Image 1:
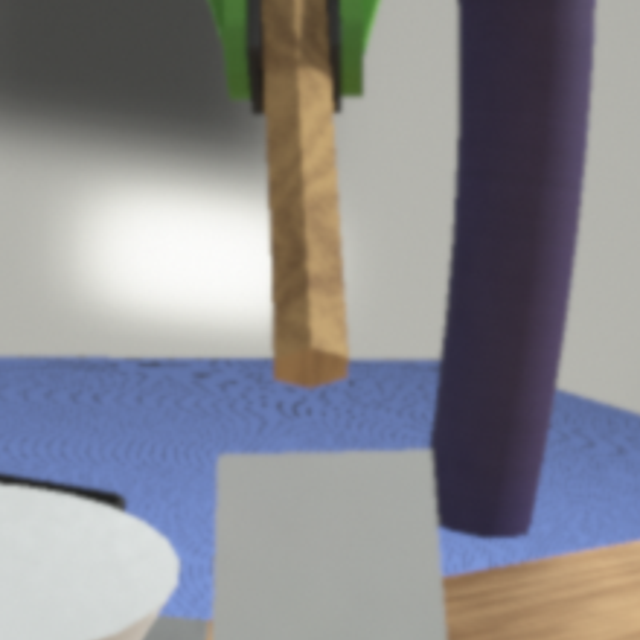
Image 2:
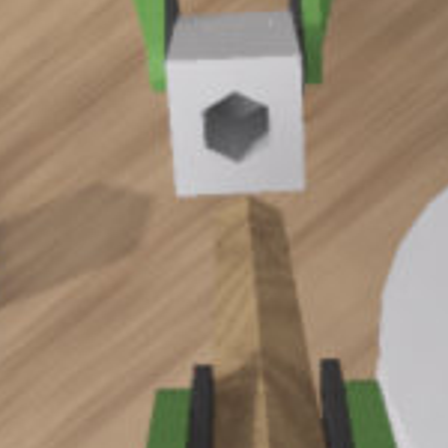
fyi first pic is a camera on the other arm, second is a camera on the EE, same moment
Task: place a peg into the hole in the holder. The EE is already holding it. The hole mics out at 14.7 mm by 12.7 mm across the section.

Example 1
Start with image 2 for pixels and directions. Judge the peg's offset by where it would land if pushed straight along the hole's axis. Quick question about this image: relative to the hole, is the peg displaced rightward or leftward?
It's displaced rightward.
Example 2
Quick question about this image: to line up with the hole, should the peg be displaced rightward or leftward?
It should be displaced leftward.
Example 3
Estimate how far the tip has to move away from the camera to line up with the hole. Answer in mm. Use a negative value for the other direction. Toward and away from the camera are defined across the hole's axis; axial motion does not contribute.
-9.2
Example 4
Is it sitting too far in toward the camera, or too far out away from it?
Too far out away from it
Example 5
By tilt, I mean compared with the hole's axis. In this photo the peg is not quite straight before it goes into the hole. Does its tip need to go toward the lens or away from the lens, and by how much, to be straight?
Toward the lens, 4°
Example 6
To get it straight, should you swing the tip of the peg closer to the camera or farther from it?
closer
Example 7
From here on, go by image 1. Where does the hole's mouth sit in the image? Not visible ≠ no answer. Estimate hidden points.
(326, 499)
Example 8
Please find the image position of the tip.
(310, 369)
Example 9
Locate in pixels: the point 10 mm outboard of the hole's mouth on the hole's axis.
(324, 431)
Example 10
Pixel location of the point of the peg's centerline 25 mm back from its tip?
(304, 230)
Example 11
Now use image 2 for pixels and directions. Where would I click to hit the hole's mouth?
(236, 127)
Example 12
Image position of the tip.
(250, 230)
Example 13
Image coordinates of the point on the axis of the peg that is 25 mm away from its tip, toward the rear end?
(255, 294)
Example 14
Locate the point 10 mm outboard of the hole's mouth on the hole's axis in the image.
(236, 146)
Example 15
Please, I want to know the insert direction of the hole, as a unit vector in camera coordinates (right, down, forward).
[-0.02, -0.36, 0.93]
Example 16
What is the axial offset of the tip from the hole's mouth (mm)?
25.7
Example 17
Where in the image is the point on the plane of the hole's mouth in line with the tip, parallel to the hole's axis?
(248, 173)
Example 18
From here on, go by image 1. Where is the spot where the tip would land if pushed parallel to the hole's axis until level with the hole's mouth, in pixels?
(313, 527)
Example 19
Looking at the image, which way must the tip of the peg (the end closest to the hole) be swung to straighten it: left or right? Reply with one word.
left
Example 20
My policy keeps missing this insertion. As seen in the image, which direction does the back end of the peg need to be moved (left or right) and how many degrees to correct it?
Right, 2 degrees
